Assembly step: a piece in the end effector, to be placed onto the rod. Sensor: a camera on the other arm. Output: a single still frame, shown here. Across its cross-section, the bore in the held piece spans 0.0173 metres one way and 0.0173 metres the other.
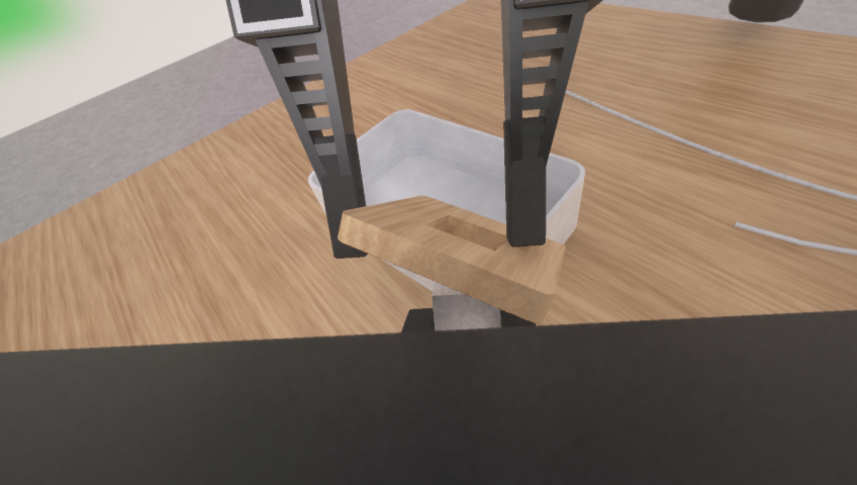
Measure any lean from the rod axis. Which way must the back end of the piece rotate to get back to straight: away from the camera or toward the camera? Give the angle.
Away from the camera, 6°
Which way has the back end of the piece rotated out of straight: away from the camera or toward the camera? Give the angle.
Toward the camera, 6°
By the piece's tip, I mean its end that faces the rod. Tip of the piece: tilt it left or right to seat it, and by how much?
Right by 20°
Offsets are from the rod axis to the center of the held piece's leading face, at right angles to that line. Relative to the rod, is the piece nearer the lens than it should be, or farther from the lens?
Nearer
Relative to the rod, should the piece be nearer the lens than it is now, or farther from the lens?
Farther
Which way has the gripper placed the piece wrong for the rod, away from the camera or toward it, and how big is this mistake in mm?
Toward the camera, 5.7 mm.
